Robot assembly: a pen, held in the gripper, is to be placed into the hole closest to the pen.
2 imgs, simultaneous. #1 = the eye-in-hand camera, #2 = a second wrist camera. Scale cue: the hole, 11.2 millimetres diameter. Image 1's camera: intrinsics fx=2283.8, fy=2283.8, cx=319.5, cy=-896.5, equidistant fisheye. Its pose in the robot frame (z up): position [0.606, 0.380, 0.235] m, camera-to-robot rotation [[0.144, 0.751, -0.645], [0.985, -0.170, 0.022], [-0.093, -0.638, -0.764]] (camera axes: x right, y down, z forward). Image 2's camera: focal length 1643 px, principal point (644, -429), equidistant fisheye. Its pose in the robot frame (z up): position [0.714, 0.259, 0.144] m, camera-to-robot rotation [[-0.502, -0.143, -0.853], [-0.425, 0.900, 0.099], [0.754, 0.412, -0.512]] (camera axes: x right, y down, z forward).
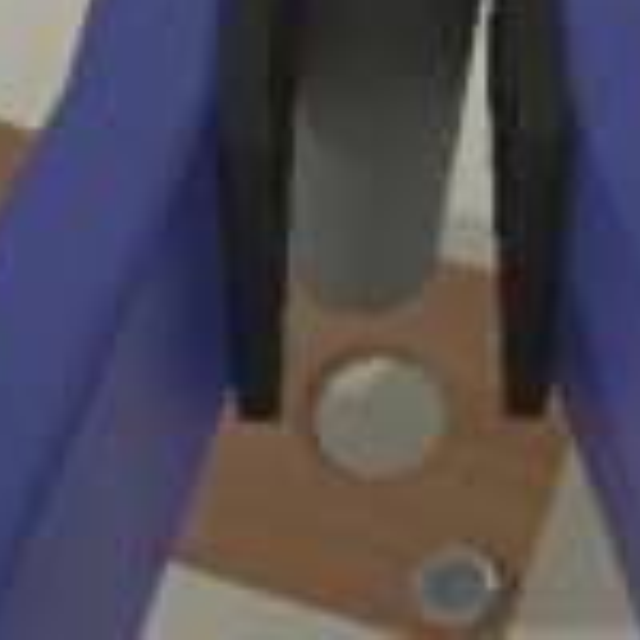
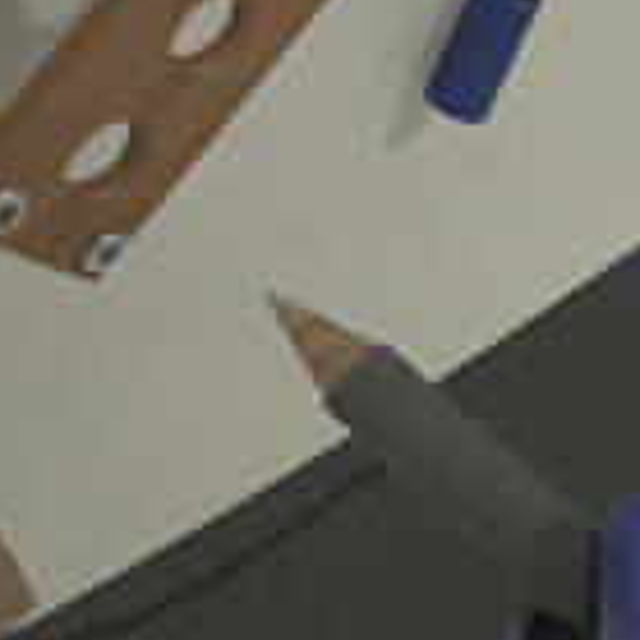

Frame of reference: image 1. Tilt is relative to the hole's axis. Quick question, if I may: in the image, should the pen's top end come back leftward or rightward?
It should come back 6° leftward.
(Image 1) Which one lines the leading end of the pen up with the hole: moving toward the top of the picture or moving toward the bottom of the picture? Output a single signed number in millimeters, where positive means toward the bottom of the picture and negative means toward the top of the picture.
5.0
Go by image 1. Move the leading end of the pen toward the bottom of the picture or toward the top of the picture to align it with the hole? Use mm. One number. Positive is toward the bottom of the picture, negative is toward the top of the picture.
5.0
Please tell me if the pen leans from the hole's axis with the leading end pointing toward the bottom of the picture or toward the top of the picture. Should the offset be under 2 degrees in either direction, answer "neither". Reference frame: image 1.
Down
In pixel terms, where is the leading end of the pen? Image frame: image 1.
(355, 313)
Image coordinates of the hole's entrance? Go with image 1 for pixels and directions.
(378, 414)
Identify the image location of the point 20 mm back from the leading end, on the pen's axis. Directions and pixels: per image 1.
(365, 218)
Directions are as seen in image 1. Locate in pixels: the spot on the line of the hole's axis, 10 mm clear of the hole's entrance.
(369, 401)
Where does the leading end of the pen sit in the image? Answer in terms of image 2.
(267, 292)
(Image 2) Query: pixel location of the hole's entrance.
(109, 163)
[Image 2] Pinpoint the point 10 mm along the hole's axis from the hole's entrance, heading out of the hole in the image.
(158, 213)
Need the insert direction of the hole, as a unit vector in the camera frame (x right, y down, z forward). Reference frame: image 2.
[-0.75, -0.41, 0.51]
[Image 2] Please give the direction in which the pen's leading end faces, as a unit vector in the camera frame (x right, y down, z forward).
[-0.76, -0.55, 0.35]
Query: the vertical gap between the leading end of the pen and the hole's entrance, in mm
25.3
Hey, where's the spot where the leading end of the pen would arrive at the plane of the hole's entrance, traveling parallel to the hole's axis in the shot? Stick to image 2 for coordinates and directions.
(136, 163)
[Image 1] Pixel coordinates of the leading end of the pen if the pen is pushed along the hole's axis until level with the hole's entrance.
(378, 359)
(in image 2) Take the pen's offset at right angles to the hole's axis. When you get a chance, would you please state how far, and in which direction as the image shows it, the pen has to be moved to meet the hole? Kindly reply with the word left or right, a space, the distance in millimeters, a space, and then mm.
left 2.5 mm
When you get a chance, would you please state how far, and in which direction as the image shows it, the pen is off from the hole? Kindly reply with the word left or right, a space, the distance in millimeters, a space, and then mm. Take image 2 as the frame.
right 2.5 mm
